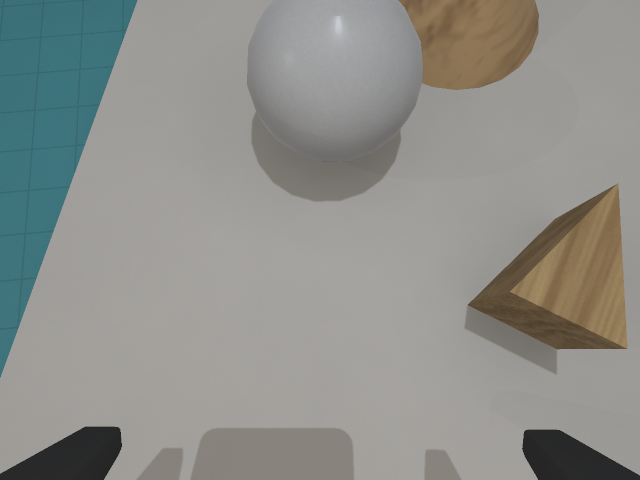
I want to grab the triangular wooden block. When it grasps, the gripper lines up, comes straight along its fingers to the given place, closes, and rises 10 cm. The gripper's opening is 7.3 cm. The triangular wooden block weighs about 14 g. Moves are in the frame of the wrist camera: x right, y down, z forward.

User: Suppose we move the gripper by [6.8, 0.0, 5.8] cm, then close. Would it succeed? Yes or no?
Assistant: No

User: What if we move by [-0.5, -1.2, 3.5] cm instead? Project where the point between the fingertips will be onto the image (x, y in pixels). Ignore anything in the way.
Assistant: [303, 333]
